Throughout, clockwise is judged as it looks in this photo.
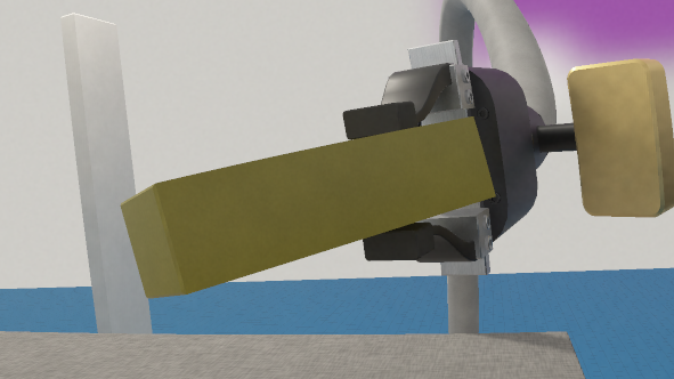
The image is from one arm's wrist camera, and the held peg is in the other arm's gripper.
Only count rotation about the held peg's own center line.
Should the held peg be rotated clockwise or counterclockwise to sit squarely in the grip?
clockwise
